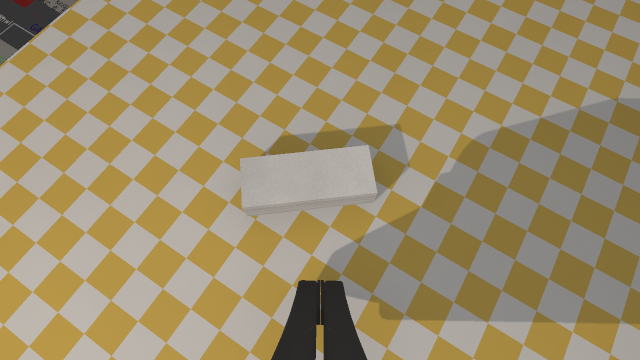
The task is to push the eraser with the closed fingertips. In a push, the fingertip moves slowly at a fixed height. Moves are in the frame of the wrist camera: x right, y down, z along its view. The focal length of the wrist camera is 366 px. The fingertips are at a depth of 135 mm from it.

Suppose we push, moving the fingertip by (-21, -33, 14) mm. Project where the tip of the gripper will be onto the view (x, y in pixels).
(267, 195)

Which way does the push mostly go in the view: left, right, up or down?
up

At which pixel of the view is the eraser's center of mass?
(307, 180)

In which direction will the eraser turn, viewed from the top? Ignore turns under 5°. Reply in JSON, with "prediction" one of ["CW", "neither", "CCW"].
{"prediction": "CW"}

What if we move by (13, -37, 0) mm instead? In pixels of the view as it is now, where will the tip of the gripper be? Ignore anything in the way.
(354, 186)

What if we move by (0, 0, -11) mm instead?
(320, 297)

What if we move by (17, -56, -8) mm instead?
(368, 132)
